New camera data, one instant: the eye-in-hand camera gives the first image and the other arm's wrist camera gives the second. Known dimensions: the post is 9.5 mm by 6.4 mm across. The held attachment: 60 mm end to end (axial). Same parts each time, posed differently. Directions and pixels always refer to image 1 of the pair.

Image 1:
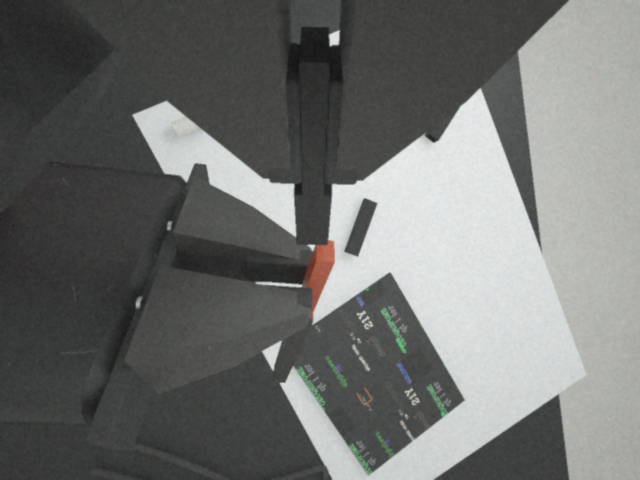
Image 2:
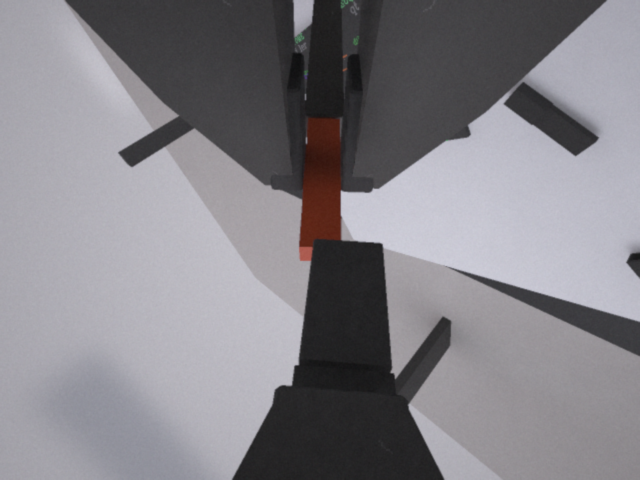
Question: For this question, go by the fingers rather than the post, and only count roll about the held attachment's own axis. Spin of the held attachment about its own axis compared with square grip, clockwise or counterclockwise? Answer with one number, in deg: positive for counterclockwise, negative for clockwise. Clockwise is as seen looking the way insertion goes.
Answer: 0

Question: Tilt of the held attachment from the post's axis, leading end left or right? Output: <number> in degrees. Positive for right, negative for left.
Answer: 9

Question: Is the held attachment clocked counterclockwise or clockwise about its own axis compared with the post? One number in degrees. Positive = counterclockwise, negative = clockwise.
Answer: 1

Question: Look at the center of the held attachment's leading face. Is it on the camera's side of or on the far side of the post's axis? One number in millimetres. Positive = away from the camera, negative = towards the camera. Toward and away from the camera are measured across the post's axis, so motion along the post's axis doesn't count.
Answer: 4.1
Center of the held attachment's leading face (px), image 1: (312, 229)
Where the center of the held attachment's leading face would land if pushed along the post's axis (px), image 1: (310, 235)
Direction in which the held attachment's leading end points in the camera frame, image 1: [-0.03, 0.58, 0.81]
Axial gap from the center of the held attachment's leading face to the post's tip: 3.6 mm

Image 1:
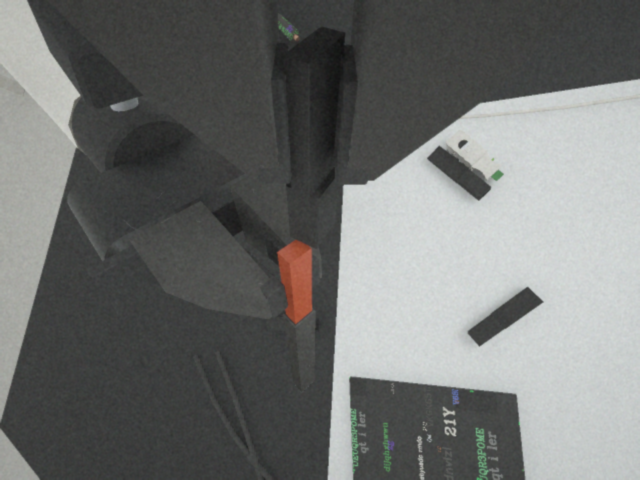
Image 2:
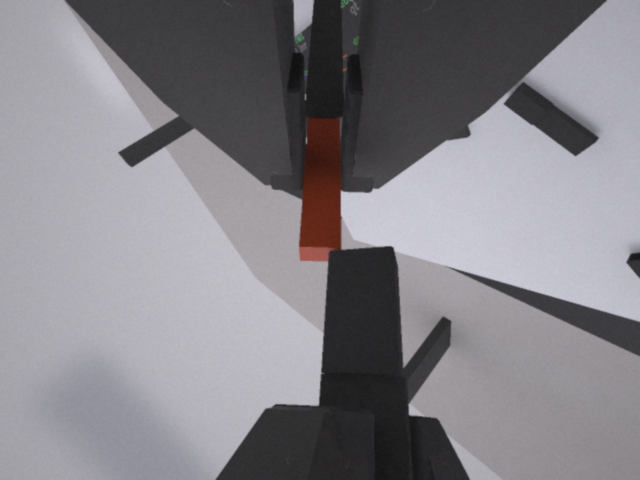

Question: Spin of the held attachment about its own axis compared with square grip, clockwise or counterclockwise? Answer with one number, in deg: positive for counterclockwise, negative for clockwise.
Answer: -29

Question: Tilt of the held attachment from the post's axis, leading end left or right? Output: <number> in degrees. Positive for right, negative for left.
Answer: 0

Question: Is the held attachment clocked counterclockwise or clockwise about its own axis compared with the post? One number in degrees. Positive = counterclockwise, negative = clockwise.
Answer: 18

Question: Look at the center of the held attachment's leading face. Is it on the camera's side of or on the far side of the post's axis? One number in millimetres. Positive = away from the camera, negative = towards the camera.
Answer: 7.7
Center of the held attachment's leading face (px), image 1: (312, 229)
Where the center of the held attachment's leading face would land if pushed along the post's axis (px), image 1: (312, 232)
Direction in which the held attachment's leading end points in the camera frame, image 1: [-0.03, 0.58, 0.81]
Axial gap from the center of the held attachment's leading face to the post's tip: 1.7 mm

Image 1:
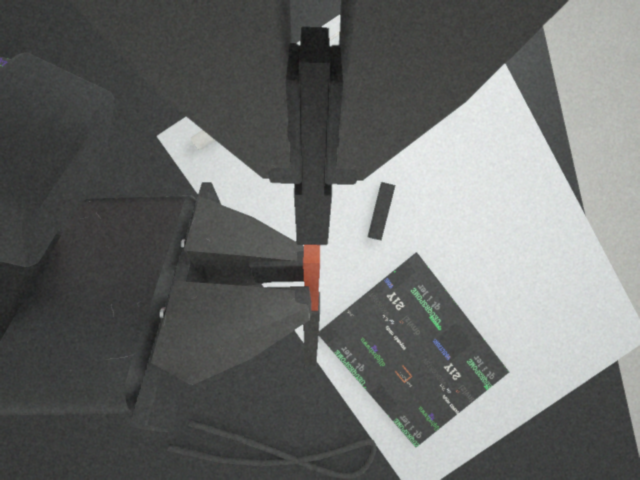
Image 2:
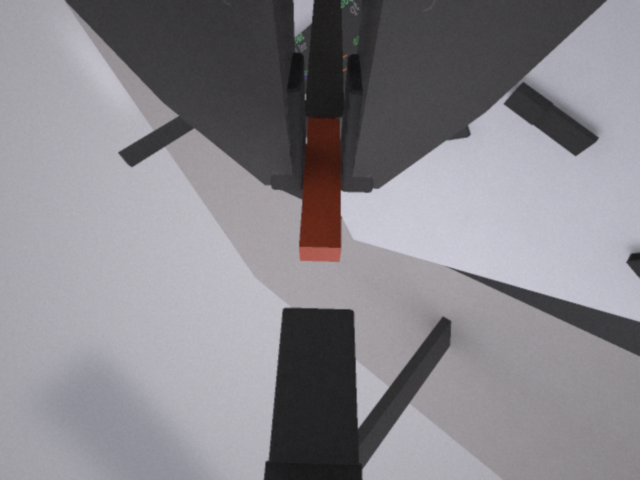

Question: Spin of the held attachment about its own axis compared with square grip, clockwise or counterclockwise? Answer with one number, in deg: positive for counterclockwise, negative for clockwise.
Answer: 0

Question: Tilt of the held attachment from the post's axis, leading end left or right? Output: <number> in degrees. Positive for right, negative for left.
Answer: 0

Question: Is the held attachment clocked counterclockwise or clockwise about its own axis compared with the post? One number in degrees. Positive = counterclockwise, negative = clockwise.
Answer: 0

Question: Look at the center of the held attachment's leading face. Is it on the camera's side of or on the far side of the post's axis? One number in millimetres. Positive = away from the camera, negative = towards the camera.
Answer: 0.0
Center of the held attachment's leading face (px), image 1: (312, 229)
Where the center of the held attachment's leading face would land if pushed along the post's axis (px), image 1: (312, 252)
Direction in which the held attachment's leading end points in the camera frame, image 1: [-0.03, 0.58, 0.81]
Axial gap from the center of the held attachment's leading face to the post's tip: 14.8 mm

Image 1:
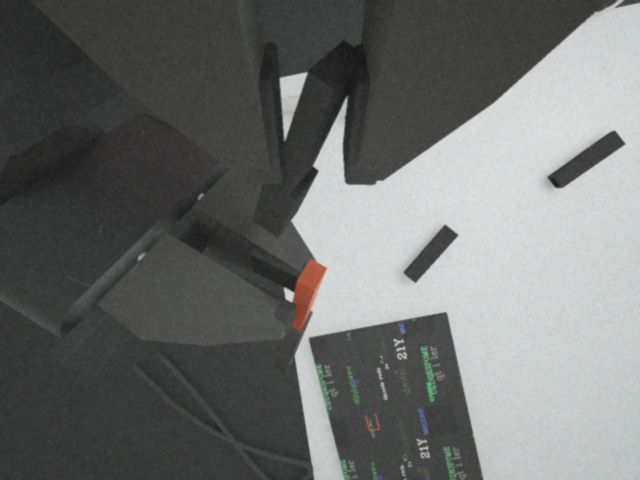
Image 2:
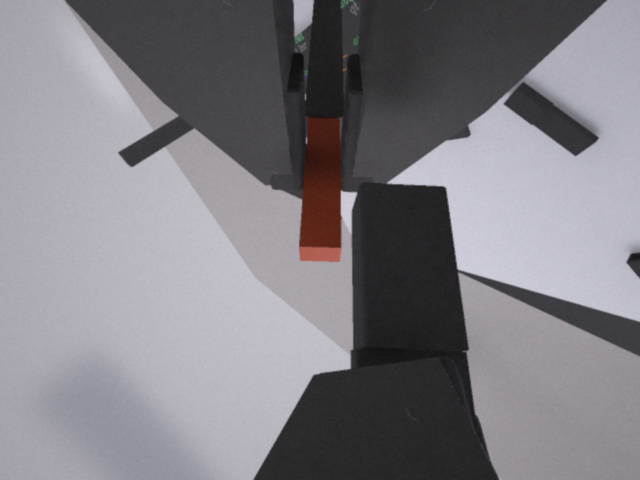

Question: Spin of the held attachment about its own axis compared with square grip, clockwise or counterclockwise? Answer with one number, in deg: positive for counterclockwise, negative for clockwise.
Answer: -30

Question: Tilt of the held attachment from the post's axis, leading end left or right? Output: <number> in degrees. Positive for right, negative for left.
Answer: -10

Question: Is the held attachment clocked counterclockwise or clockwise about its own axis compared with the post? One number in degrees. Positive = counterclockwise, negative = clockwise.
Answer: -2

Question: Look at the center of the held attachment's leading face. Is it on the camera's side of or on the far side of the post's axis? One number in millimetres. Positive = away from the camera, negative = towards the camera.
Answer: 19.4
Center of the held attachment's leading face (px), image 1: (275, 216)
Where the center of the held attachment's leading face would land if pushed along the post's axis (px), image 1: (275, 218)
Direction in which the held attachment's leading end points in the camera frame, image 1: [-0.32, 0.43, 0.84]
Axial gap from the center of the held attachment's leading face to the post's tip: 1.2 mm

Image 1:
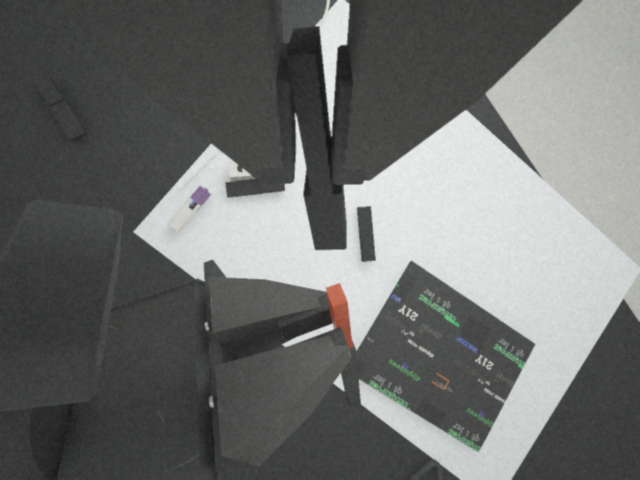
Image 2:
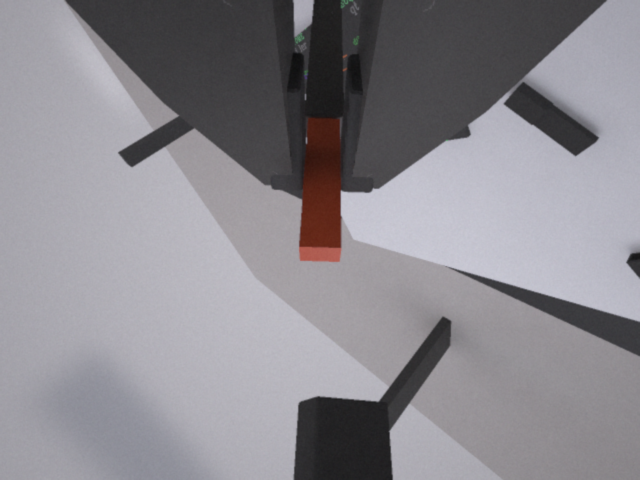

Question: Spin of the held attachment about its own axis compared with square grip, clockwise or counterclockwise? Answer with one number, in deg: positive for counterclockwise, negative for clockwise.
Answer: -3

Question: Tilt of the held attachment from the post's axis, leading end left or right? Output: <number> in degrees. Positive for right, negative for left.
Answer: 0

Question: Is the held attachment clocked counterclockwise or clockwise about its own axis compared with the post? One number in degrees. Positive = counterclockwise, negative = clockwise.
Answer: -20

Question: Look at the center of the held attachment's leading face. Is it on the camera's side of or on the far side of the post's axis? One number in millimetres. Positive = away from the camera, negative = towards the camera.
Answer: 5.2
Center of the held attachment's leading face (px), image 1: (331, 235)
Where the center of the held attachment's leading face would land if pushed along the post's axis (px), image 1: (338, 283)
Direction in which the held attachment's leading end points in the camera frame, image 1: [0.12, 0.64, 0.76]
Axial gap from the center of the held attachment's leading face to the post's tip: 30.1 mm

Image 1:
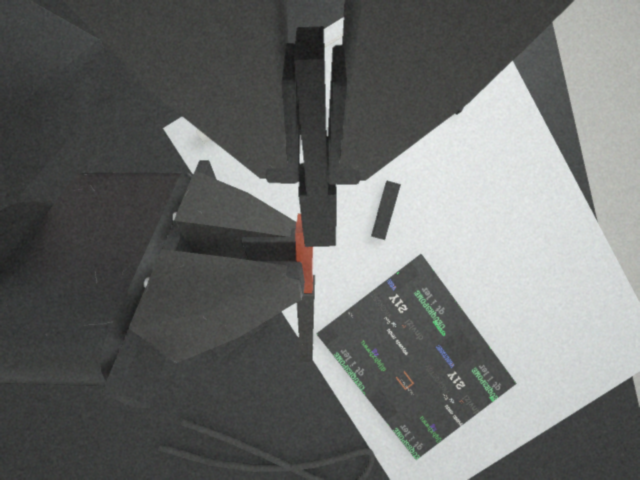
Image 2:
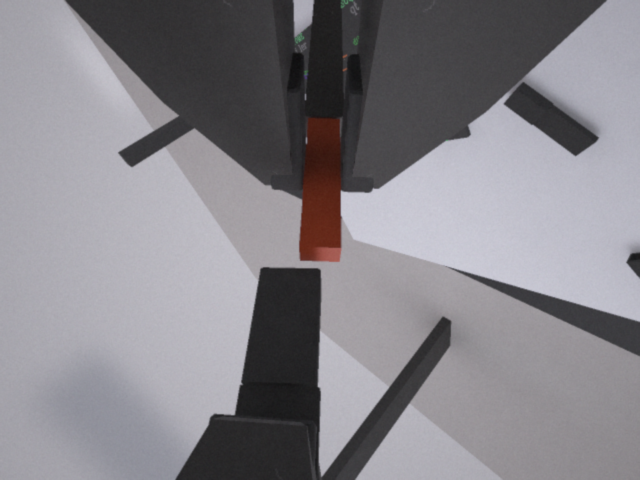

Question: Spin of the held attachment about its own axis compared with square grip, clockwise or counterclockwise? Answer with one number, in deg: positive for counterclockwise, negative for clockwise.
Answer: 0

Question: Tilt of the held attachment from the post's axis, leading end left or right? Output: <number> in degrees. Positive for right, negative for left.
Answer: 4

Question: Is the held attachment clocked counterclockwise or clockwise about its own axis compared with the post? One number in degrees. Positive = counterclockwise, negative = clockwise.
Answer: 2

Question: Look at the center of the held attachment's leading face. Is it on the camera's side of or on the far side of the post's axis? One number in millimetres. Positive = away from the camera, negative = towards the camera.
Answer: -6.6
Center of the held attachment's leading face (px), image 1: (320, 231)
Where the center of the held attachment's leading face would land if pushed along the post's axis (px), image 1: (320, 237)
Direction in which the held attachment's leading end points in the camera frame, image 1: [0.04, 0.60, 0.80]
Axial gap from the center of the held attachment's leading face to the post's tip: 3.5 mm
